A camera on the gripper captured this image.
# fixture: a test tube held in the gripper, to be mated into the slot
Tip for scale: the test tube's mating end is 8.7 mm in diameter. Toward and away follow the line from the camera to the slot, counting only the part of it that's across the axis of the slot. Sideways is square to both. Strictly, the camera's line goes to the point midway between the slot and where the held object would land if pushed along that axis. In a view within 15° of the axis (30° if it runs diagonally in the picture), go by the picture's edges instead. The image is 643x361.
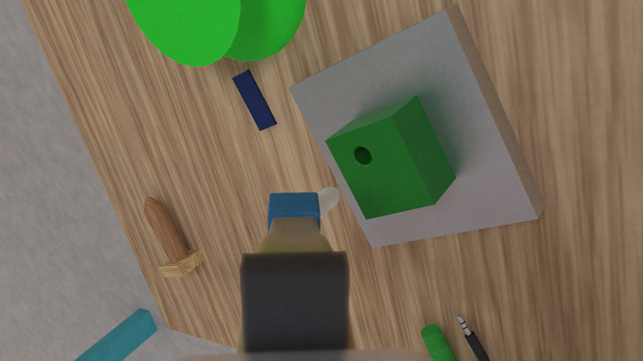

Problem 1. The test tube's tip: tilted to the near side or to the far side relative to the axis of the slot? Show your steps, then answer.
If it were straight, the test tube would be seen about 44° from end-on
It's seen about 29° from end-on
Its rear end leans 44 - 29 = 15° to the near side, so its tip points to the far side
So: far side
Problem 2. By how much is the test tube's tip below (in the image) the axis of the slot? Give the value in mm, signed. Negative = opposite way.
4.0
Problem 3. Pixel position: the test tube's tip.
(336, 190)
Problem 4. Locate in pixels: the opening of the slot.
(361, 156)
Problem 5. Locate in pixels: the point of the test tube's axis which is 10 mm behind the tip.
(328, 197)
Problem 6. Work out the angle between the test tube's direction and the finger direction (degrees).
26
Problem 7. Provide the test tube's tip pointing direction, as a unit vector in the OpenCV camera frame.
[0.38, -0.32, 0.87]
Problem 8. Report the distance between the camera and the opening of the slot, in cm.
27.0 cm
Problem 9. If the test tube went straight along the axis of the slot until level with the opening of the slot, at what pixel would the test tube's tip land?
(367, 162)
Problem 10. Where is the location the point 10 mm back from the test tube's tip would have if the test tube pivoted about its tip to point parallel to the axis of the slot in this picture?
(324, 200)
